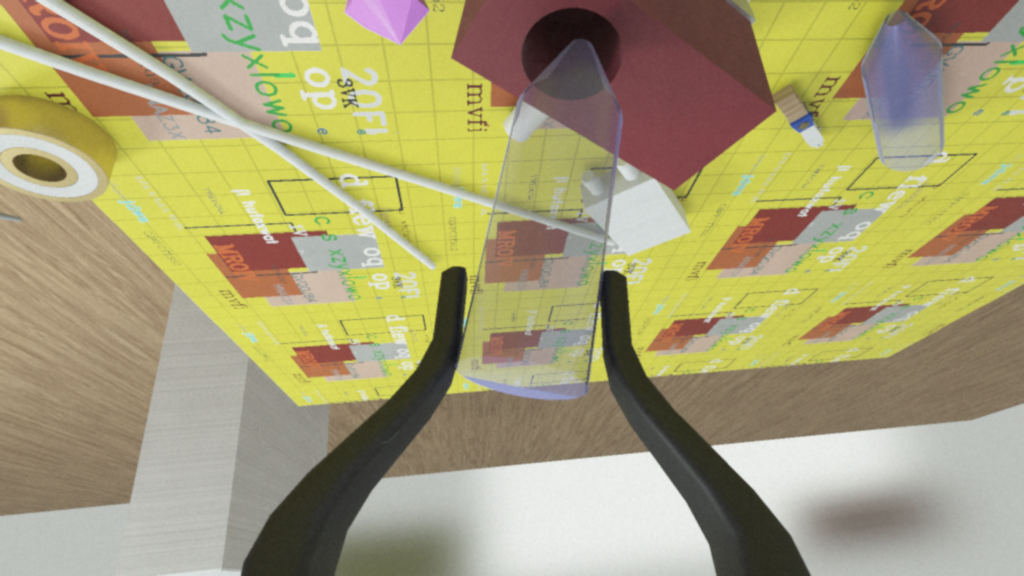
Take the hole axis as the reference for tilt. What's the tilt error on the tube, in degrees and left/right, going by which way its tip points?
6° right
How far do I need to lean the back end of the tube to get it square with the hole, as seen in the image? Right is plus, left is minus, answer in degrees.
6°
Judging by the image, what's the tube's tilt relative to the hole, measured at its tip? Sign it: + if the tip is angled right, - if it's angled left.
6°
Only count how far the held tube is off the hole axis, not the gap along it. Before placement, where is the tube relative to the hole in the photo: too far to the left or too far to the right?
It's too far to the right.
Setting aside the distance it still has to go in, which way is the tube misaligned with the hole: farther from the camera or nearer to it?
Nearer
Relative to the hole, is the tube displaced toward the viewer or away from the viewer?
Toward the viewer
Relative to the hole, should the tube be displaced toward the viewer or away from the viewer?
Away from the viewer
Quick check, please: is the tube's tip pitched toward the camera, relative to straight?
Yes
